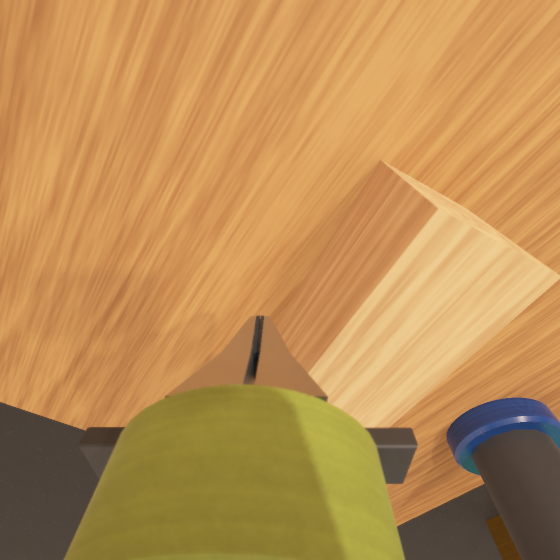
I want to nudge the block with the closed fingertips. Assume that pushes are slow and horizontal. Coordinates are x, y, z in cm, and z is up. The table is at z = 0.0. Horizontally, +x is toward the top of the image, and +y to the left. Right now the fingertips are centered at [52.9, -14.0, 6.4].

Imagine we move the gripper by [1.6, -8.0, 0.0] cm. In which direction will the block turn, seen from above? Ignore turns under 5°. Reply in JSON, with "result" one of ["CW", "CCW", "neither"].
{"result": "CW"}

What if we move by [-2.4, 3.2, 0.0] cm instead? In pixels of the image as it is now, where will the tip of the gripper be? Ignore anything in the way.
[198, 365]

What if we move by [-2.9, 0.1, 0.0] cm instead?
[261, 373]

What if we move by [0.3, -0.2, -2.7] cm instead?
[268, 290]

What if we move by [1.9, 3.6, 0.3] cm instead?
[171, 297]
